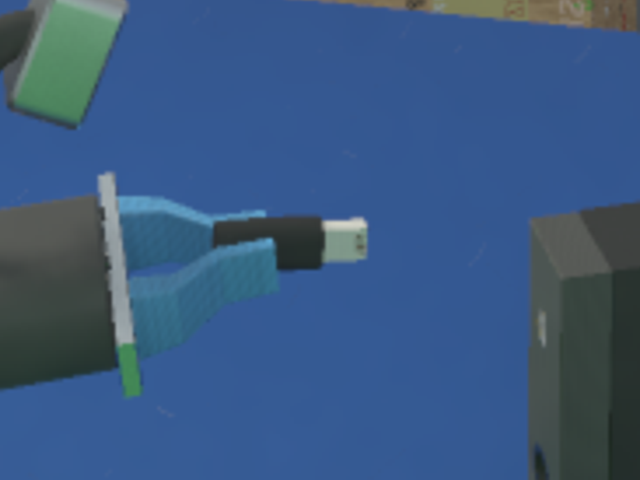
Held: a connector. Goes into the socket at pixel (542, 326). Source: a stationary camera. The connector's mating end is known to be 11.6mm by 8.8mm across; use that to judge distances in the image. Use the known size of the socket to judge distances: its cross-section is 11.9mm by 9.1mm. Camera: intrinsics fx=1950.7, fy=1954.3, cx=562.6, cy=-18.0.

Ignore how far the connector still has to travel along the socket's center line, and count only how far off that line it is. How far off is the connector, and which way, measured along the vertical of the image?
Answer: 36.4 mm toward the top
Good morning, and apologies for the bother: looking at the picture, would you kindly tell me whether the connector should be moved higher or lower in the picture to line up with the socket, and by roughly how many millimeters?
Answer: Lower, by 36.4 mm
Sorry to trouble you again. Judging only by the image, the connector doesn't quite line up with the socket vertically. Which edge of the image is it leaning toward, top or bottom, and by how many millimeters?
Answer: Top, 36.4 mm
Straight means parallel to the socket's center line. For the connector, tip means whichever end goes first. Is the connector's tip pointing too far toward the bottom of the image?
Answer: Yes
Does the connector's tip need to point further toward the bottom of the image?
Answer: No
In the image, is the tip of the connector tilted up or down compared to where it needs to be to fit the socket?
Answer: down
